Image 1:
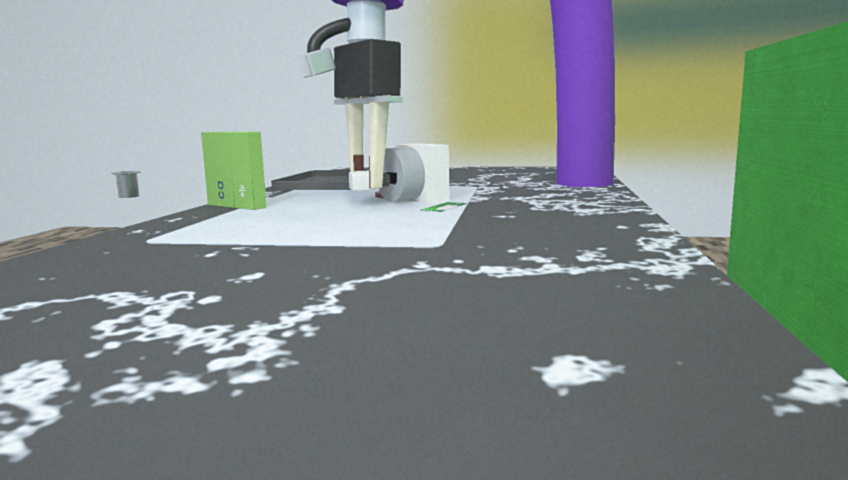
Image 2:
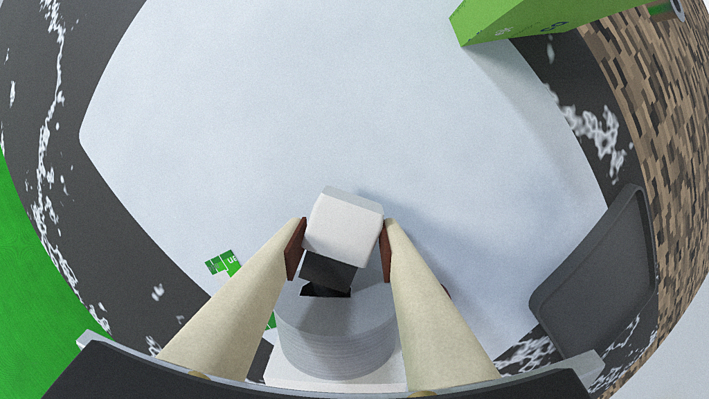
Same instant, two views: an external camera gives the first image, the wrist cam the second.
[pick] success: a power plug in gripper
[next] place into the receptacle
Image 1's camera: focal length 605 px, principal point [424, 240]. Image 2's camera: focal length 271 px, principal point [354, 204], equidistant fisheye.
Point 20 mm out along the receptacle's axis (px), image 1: [376, 179]
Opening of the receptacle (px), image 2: [326, 288]
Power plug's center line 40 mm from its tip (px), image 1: [352, 181]
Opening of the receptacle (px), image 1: [391, 178]
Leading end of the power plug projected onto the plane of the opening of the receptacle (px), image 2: [324, 287]
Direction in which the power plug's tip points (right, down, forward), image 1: [0.97, -0.08, 0.25]
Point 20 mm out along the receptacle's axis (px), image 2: [324, 252]
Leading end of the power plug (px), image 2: [324, 278]
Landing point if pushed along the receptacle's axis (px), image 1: [391, 179]
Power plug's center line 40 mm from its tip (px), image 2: [351, 203]
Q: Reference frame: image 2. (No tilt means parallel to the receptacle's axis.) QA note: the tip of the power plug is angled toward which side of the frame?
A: Left
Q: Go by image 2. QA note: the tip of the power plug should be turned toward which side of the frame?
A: Right
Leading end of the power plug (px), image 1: [387, 179]
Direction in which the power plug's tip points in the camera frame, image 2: [-0.34, 0.91, 0.25]
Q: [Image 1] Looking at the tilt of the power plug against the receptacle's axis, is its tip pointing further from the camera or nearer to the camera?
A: Nearer
